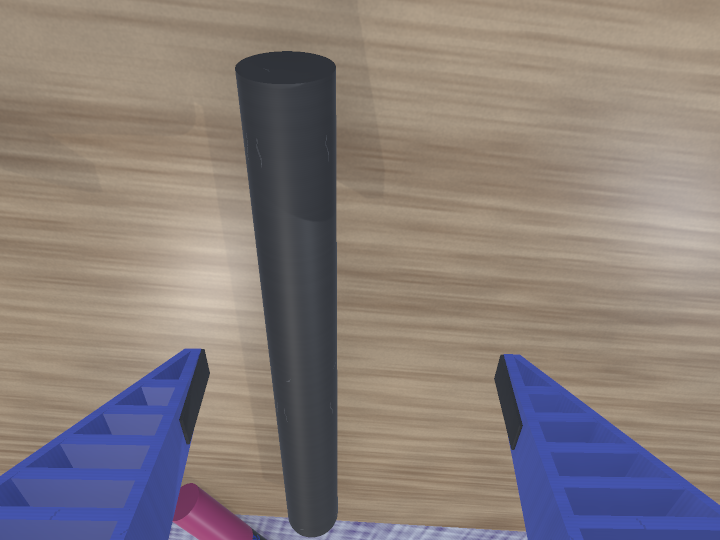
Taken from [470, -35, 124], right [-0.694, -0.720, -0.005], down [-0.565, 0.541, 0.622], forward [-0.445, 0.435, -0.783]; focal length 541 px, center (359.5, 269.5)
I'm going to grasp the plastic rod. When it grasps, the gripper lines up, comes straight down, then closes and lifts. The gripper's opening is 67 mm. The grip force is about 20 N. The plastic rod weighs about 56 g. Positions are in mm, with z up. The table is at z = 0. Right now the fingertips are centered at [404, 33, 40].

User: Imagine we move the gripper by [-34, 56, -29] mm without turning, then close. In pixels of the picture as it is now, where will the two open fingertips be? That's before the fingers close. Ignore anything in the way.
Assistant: [208, 422] and [402, 426]

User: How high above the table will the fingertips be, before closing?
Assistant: 11 mm

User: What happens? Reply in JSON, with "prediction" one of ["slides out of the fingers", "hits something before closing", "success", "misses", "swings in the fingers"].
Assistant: {"prediction": "success"}

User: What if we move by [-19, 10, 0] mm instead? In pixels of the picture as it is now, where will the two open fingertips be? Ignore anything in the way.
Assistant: [245, 415] and [507, 420]

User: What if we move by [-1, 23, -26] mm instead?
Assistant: [183, 333] and [415, 337]

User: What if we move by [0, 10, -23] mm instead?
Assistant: [204, 315] and [450, 320]

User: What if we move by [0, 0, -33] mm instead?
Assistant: [234, 272] and [474, 277]

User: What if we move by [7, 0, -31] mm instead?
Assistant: [213, 263] and [461, 268]

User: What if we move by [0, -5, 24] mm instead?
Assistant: [193, 445] and [541, 451]
